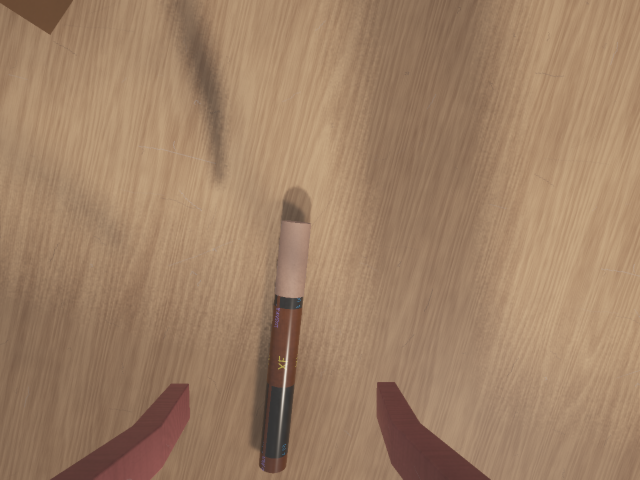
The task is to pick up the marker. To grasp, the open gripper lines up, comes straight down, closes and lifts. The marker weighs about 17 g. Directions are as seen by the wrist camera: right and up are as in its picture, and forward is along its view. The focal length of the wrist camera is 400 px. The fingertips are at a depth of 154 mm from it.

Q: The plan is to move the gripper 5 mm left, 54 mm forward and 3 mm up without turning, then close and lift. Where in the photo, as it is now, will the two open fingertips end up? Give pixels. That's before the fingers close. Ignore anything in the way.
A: (214, 354) and (353, 353)

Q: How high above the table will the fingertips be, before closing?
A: 23 mm

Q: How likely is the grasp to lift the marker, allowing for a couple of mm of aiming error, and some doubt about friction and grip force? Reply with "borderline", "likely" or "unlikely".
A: unlikely
